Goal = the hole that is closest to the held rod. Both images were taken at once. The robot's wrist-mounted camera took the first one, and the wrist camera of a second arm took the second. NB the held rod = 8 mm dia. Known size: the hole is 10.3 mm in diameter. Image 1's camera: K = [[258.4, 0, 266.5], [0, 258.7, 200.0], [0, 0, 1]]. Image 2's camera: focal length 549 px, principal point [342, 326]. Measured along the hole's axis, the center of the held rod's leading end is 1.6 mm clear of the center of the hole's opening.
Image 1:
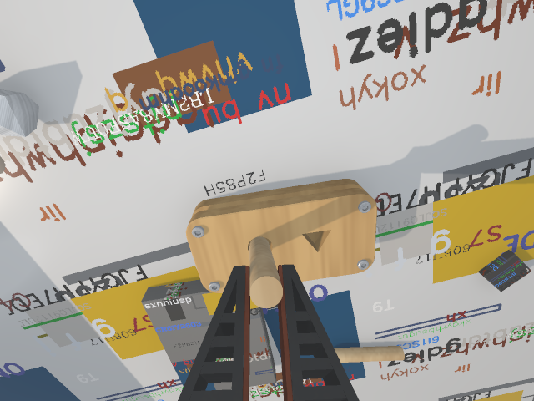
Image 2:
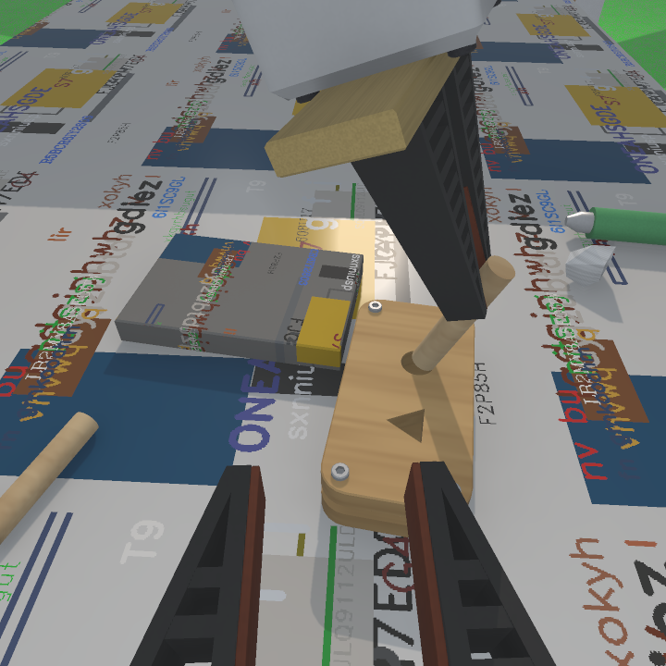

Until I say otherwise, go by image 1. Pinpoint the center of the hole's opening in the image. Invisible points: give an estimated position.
[260, 247]

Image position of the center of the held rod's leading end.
[259, 246]

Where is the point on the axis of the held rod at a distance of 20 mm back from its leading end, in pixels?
[261, 261]

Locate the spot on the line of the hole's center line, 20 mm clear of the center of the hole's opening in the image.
[261, 282]

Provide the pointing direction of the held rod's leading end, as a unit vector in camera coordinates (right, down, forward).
[-0.07, -0.08, 0.99]

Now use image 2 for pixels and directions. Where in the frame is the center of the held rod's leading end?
[423, 359]

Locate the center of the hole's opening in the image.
[417, 362]

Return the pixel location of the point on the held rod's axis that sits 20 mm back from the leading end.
[456, 321]

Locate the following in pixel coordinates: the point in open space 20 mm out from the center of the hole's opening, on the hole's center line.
[425, 315]

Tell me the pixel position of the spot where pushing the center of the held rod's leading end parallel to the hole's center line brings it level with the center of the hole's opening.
[423, 363]

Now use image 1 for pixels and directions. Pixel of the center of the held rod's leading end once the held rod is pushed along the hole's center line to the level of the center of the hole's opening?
[259, 244]

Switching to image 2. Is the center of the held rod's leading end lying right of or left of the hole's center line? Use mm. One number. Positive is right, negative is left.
1.7

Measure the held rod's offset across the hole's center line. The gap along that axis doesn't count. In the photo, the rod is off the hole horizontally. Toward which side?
The right side

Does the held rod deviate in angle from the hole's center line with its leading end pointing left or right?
Left

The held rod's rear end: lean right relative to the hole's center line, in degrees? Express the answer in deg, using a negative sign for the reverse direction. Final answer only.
20.7

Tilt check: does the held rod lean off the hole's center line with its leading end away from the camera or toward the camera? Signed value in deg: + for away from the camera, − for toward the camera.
3.3

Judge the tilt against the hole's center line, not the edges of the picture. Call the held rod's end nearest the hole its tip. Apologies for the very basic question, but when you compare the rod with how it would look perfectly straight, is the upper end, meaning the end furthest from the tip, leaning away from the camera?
No

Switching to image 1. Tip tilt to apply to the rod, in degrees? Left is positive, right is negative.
-1.6°

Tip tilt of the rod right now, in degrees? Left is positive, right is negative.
+1.6°

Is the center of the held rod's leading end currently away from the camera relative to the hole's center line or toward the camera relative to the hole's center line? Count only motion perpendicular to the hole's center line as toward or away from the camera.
Toward

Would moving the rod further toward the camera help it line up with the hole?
No
